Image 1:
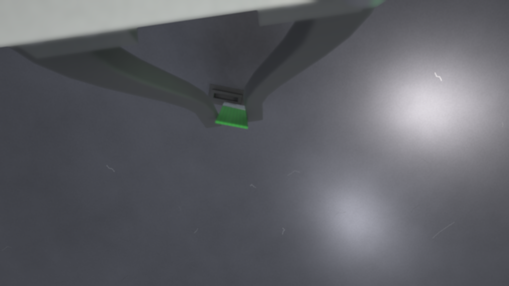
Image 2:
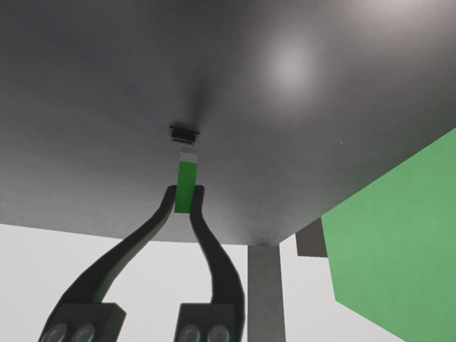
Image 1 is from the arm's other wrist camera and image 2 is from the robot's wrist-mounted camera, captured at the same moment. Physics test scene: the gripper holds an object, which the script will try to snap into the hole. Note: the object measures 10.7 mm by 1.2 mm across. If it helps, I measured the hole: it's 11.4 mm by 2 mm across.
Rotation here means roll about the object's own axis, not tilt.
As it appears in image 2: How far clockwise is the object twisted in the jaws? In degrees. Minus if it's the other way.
19
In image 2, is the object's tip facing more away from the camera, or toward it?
Away
